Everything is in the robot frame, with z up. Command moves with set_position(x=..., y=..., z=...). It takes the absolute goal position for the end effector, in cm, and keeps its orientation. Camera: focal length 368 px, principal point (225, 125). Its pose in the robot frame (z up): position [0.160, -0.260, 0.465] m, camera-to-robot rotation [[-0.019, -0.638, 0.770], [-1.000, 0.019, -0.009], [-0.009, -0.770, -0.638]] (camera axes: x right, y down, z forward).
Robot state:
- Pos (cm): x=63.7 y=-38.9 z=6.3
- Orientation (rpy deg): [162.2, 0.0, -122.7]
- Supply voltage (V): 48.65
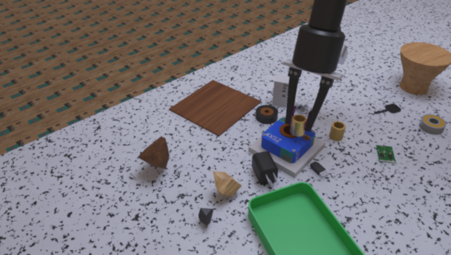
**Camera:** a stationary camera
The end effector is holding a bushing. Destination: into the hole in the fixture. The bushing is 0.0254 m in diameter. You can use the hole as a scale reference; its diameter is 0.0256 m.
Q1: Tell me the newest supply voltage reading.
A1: 48.65 V
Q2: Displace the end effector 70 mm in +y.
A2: set_position(x=63.7, y=-31.9, z=6.3)
